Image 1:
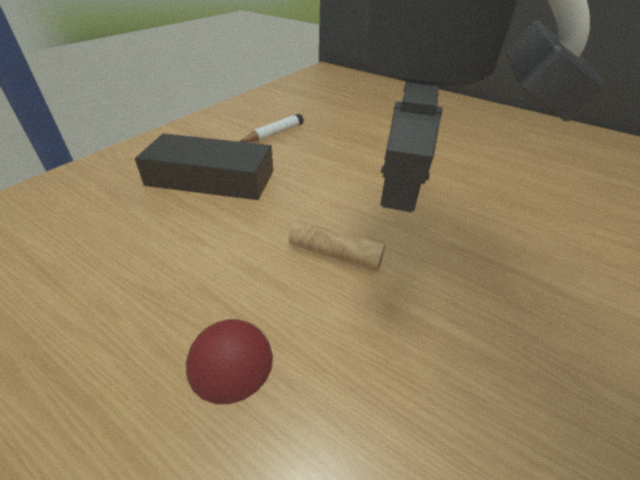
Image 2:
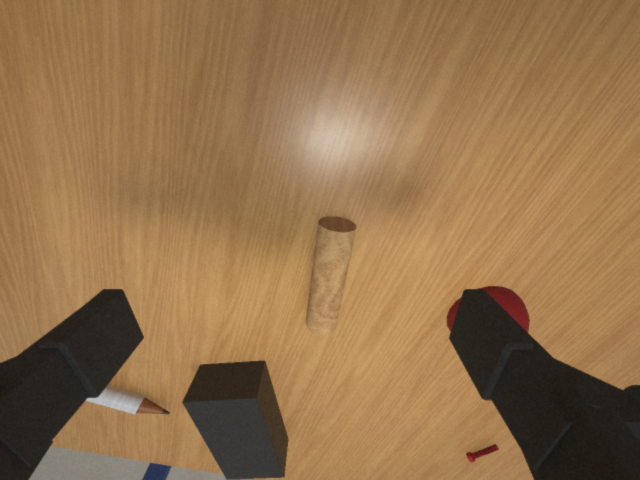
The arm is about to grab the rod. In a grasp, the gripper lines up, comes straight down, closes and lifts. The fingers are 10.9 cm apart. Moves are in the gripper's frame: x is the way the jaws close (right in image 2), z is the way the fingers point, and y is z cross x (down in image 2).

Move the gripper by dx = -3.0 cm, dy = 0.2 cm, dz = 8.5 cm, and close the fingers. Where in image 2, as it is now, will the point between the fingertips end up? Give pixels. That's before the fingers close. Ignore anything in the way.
(261, 221)

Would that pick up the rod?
No.

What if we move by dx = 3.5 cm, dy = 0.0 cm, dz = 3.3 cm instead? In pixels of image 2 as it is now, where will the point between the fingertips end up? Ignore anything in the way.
(378, 263)

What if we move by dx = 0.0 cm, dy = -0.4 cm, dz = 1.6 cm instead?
(297, 277)

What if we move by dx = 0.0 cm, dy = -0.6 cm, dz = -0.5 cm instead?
(291, 310)

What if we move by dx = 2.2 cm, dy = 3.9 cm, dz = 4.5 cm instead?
(344, 309)

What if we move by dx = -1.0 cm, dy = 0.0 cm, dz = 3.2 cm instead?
(278, 264)

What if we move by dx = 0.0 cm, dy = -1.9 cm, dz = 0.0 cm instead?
(290, 266)

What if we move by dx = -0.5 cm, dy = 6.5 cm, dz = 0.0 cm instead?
(290, 423)

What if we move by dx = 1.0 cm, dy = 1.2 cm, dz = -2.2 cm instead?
(323, 400)
